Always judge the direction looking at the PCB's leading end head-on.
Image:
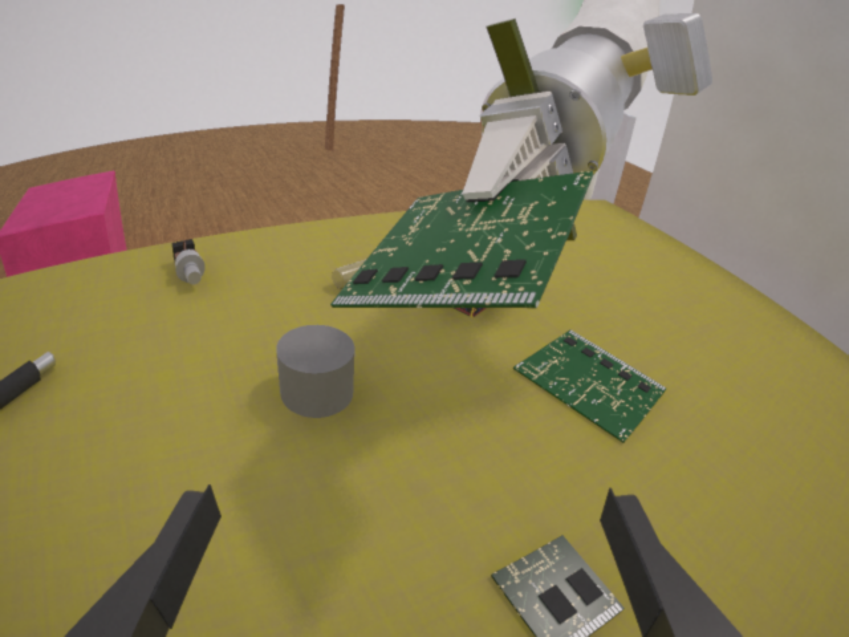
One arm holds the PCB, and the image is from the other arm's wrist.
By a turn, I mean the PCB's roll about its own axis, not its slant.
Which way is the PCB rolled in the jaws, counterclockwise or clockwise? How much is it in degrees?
Counterclockwise, 3.8°
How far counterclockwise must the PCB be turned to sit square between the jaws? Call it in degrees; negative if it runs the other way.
-3.8
